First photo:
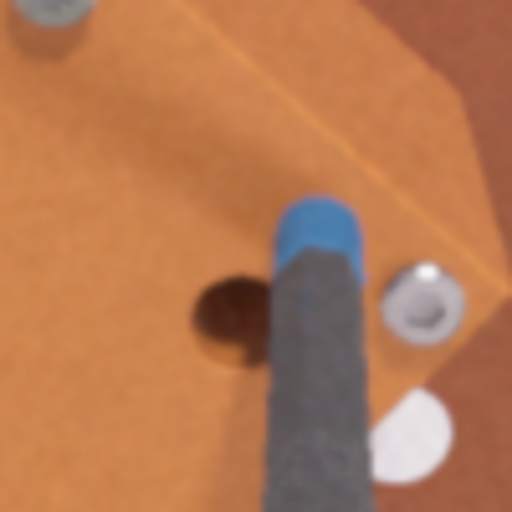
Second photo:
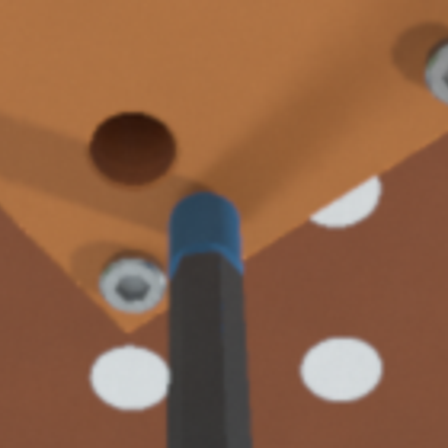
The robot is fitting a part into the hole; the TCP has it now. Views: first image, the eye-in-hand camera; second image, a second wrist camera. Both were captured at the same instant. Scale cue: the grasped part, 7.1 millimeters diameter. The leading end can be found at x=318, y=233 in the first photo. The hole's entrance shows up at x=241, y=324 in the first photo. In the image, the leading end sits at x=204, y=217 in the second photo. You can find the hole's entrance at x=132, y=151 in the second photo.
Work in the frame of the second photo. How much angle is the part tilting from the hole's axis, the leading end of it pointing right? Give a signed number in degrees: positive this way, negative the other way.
-1
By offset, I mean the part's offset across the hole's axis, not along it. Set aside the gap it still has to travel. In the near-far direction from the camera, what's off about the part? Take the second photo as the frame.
It's too far from the camera.
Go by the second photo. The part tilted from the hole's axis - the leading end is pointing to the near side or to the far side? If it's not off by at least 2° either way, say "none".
none
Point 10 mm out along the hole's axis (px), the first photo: x=240, y=378
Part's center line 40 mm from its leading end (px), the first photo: x=319, y=456
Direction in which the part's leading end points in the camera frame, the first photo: [-0.02, -0.27, 0.96]
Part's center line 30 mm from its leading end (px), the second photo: x=208, y=402
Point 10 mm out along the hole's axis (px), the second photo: x=127, y=206
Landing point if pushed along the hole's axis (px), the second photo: x=204, y=216
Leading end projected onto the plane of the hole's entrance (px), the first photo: x=318, y=232
